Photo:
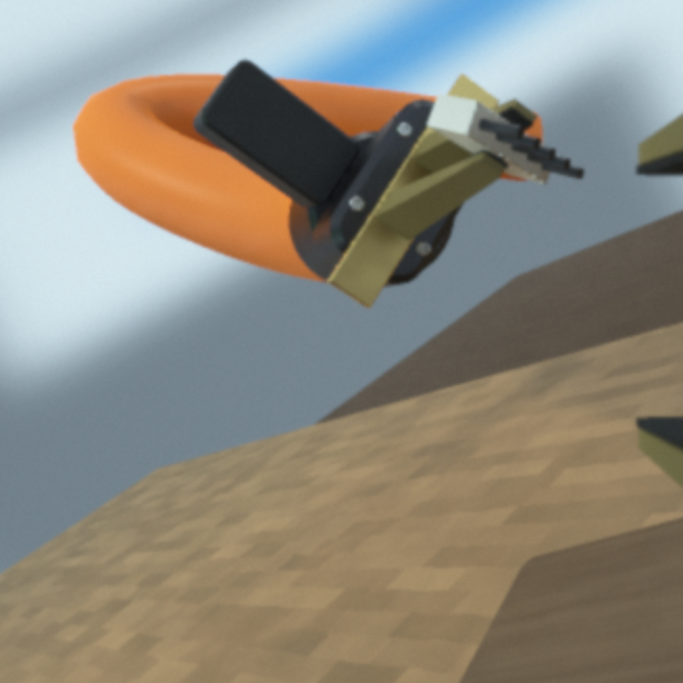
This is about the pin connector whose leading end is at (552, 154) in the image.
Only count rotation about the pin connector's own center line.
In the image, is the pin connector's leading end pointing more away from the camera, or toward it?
Toward

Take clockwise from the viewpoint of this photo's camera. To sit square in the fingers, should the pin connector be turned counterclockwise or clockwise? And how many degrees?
Clockwise, 16°
